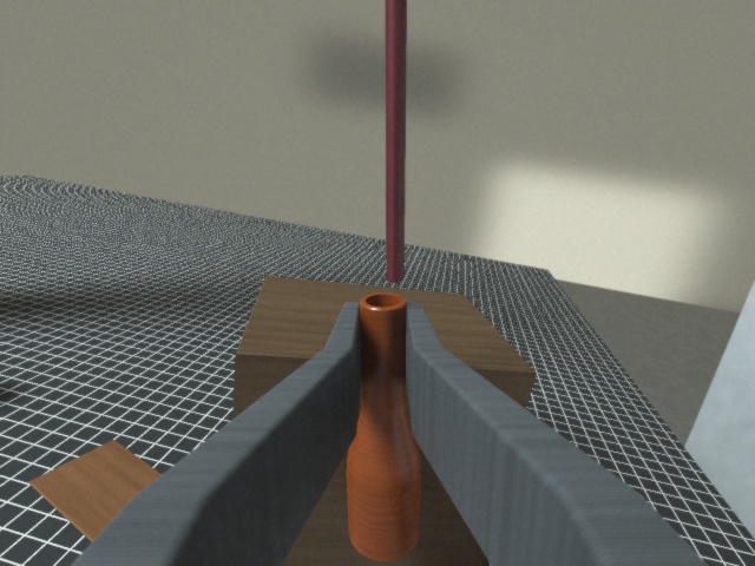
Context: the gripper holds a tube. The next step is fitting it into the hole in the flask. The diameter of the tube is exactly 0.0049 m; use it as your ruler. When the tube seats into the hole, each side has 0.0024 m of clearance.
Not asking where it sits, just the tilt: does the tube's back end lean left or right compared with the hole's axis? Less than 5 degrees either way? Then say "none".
none

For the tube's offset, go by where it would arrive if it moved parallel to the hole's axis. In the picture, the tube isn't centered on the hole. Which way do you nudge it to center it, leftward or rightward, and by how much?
Leftward, 3.2 mm

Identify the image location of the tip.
[395, 279]

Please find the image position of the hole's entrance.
[383, 300]

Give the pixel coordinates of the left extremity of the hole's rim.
[365, 300]

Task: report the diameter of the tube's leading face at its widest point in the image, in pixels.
18

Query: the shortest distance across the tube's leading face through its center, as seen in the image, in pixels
6

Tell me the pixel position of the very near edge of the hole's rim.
[382, 306]

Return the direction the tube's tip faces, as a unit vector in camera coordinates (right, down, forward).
[0.01, 0.95, 0.31]

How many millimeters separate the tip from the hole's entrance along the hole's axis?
6.1 mm

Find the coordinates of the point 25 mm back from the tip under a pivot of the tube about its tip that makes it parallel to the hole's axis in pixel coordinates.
[395, 184]

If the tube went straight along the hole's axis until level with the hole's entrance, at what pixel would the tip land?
[395, 300]

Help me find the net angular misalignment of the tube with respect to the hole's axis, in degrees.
0
